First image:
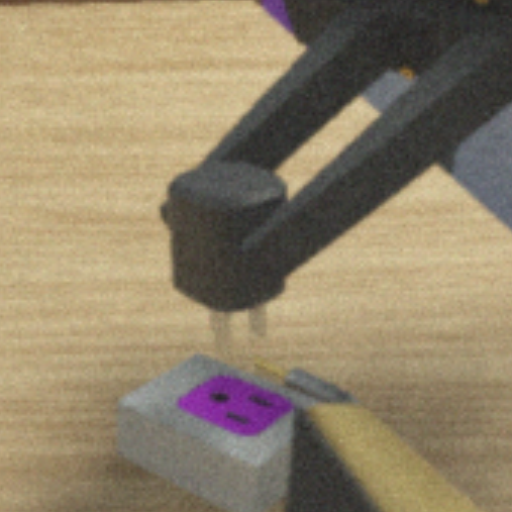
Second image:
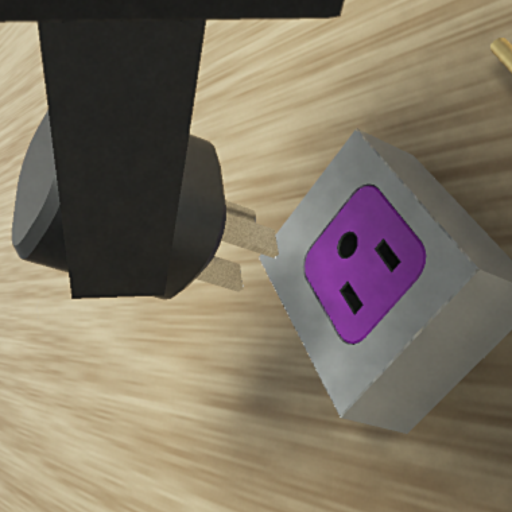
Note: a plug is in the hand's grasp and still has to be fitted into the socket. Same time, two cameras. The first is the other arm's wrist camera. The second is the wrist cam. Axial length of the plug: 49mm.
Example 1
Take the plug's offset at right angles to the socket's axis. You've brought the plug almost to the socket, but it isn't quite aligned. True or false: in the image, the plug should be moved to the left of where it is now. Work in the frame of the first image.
False
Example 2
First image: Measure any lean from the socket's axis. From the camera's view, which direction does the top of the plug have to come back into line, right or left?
Right
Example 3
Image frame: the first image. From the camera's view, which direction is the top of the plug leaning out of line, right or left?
Left
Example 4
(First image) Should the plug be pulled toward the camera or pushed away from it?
pushed
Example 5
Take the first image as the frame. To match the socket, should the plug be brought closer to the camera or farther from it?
Farther
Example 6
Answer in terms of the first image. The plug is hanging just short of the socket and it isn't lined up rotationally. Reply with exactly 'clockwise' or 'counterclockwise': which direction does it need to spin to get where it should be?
counterclockwise
